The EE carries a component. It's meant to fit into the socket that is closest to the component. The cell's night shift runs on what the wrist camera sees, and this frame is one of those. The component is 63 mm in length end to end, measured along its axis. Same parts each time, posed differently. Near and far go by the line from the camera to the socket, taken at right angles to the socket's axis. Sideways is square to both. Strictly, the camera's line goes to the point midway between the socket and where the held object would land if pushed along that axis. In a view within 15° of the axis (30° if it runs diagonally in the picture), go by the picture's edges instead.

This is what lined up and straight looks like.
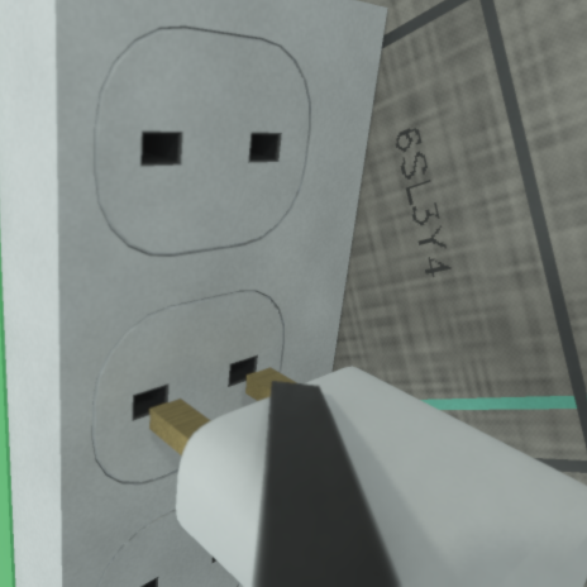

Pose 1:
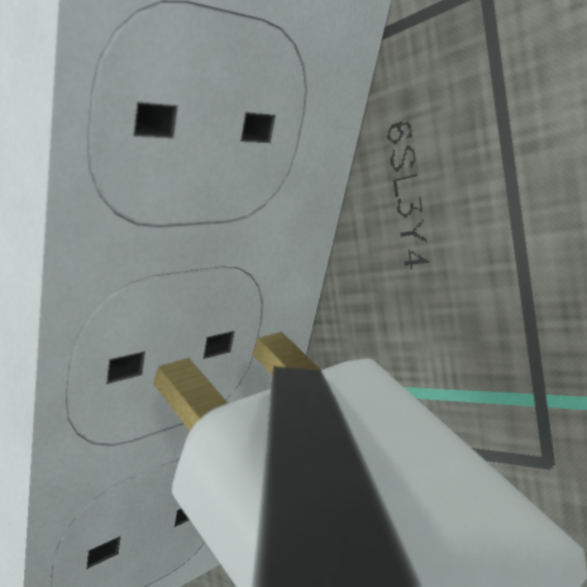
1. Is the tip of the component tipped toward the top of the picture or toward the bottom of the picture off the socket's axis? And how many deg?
up, 9°
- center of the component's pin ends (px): (220, 353)
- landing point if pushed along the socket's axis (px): (184, 326)
